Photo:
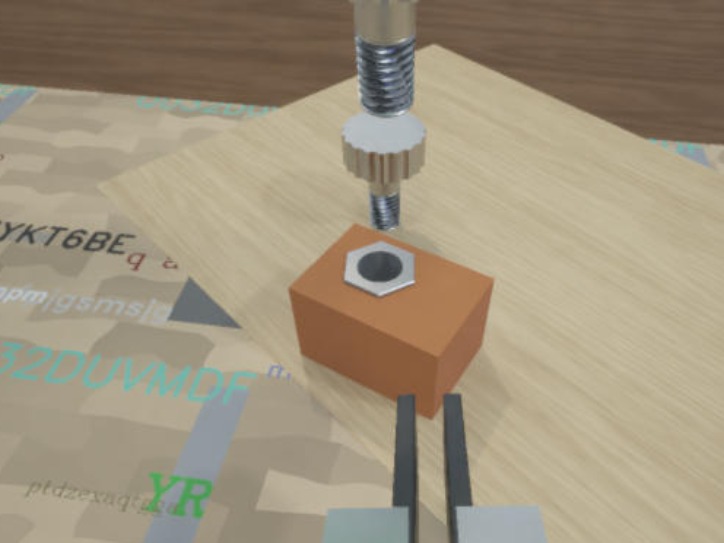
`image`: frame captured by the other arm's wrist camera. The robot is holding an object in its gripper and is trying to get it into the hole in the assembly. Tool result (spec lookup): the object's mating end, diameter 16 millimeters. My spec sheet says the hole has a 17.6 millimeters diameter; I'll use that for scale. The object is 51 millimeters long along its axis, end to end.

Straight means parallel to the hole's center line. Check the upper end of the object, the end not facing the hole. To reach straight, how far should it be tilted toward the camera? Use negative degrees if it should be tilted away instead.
-7°
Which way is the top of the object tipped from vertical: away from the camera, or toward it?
toward
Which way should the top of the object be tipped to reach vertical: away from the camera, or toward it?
away
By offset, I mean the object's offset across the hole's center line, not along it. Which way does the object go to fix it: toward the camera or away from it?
Away from the camera, 2.6 mm.
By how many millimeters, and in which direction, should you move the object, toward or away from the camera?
2.6 mm away from the camera
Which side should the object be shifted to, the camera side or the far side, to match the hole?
The far side, 2.6 mm.
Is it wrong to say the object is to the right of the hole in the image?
No
